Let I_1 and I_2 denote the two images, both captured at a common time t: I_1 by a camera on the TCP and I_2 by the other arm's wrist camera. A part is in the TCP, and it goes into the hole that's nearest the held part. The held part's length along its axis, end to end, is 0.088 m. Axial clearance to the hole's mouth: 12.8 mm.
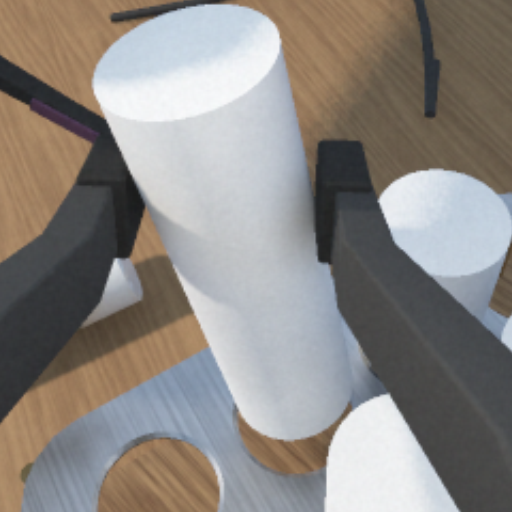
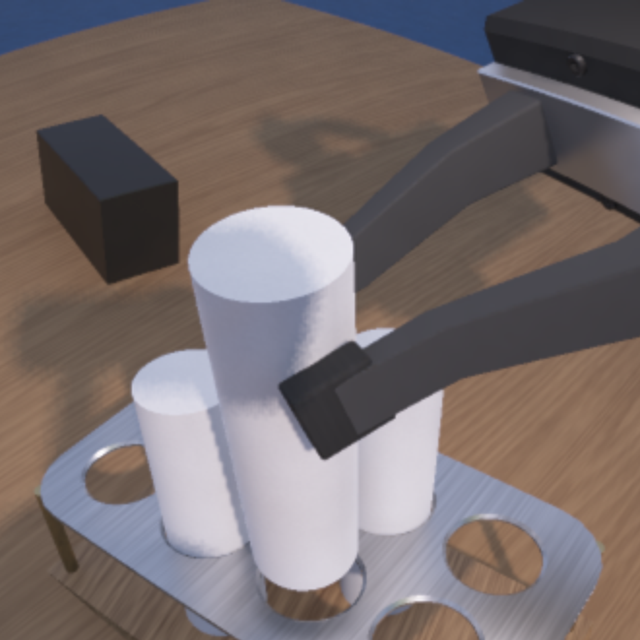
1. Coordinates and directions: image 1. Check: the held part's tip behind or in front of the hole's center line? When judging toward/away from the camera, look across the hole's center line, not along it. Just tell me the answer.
Behind

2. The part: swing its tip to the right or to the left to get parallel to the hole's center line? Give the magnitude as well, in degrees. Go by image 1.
8° left

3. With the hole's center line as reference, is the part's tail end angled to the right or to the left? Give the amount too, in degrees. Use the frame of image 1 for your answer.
8° left
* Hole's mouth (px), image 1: [294, 413]
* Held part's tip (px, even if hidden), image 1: [293, 385]
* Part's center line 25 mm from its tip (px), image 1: [272, 320]
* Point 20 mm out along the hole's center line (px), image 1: [292, 375]
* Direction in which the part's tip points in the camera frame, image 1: [0.20, 0.69, 0.69]
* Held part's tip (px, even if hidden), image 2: [305, 545]
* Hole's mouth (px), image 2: [310, 577]
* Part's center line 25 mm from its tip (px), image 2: [298, 485]
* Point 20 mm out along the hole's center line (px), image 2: [308, 524]
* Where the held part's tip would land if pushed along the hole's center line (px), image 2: [307, 578]
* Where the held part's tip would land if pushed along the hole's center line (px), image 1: [295, 409]
